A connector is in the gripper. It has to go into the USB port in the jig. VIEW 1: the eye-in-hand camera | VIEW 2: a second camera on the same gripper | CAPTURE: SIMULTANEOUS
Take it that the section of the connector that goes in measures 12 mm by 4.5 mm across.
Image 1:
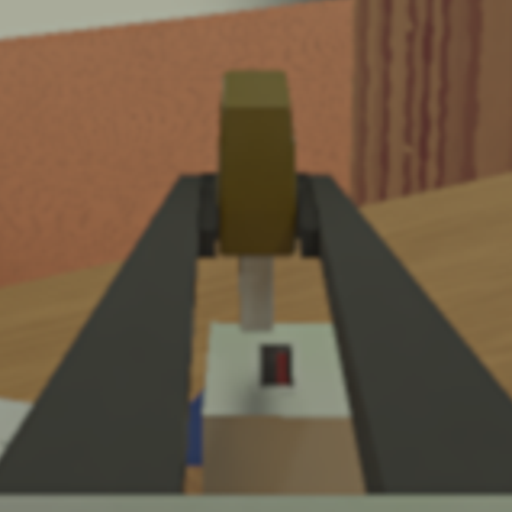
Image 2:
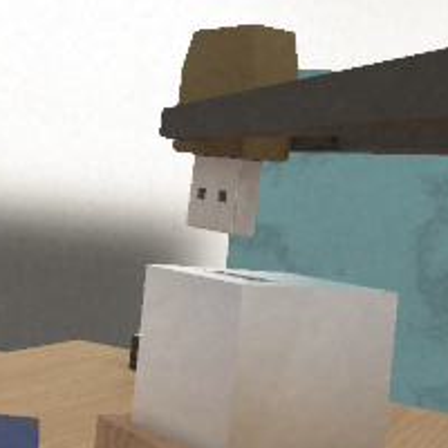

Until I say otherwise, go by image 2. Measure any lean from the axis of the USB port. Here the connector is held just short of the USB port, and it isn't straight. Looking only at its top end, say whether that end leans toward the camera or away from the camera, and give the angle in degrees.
Toward the camera, 2°
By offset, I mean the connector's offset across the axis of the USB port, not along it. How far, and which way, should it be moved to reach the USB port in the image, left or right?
3.7 mm right
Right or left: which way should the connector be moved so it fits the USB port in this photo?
right
